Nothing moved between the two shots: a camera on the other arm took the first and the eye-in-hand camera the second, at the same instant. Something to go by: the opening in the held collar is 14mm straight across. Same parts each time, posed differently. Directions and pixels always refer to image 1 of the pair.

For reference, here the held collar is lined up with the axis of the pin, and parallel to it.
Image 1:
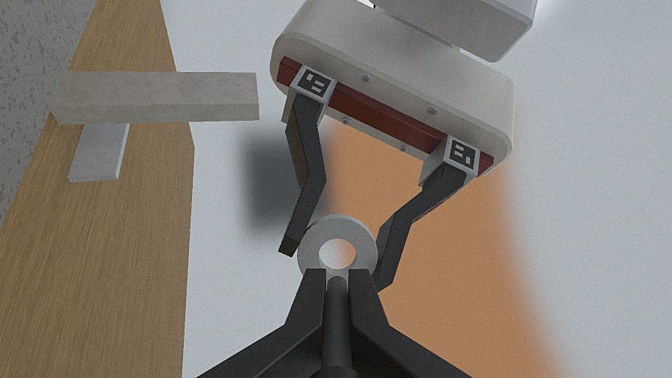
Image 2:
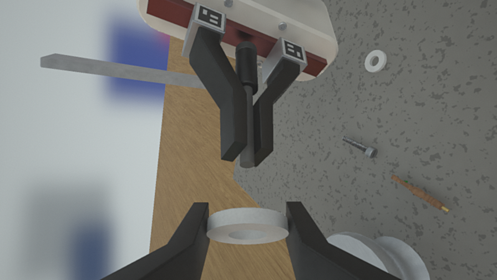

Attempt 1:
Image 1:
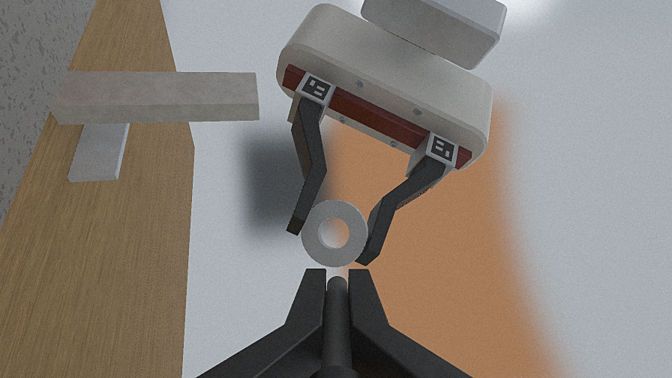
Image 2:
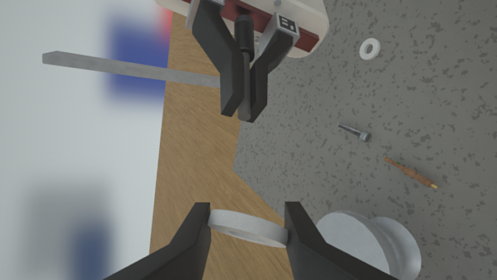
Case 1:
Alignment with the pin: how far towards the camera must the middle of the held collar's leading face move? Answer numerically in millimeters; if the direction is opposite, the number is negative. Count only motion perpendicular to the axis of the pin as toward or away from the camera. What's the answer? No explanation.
-1
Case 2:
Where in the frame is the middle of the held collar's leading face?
(333, 233)
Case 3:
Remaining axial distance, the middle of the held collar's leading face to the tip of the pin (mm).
49 mm

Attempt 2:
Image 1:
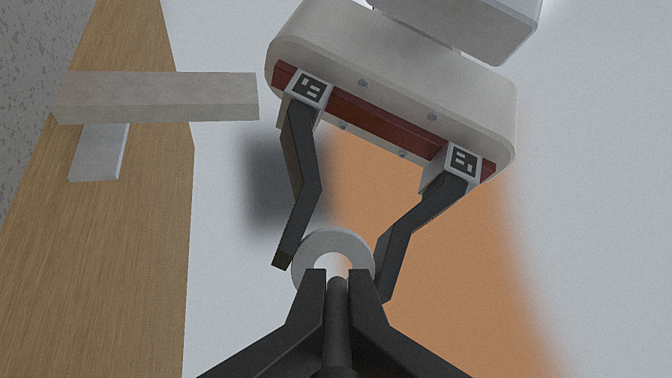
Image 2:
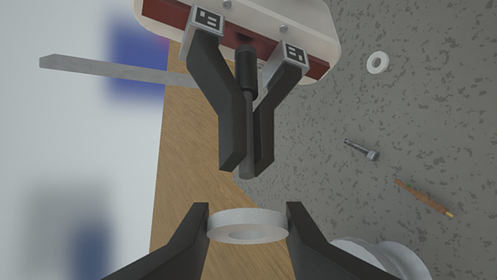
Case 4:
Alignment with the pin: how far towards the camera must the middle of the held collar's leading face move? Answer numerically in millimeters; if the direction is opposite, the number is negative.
3
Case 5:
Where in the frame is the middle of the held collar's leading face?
(333, 271)
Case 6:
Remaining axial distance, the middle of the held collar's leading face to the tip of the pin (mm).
17 mm
